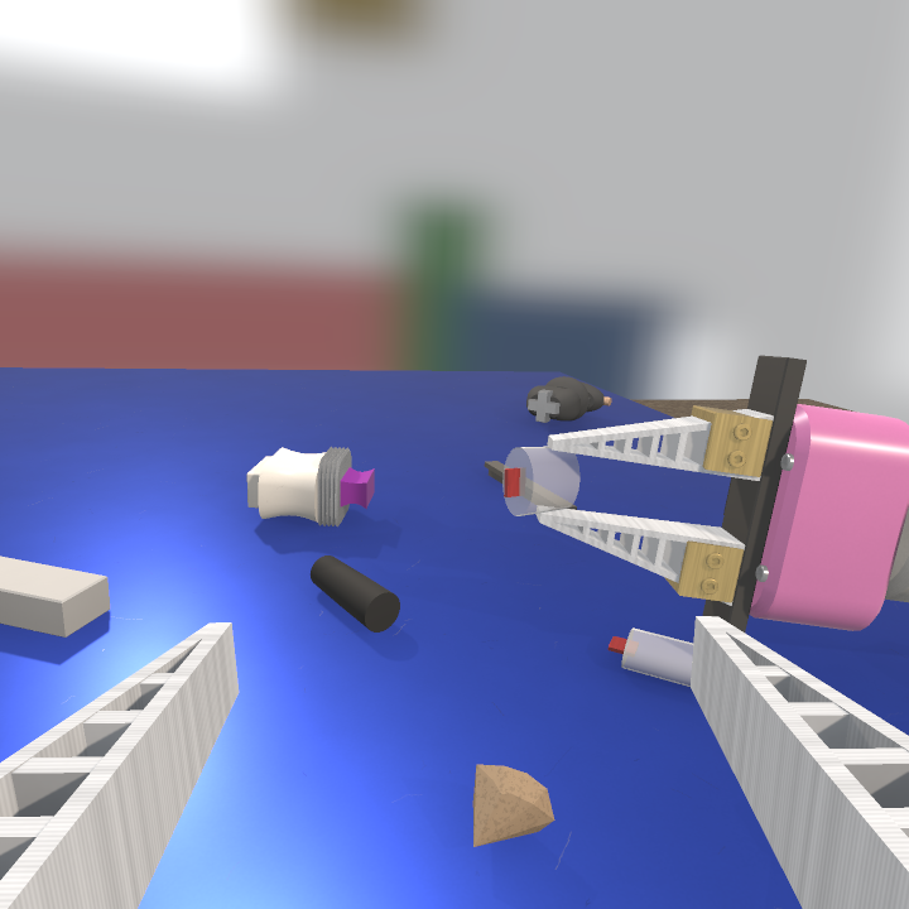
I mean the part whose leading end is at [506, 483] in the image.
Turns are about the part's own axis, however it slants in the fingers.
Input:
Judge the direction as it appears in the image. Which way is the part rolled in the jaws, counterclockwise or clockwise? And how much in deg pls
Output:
Counterclockwise, 10°
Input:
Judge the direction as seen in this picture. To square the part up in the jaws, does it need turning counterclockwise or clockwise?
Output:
Clockwise
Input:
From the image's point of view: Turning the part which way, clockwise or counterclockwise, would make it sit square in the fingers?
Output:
Clockwise
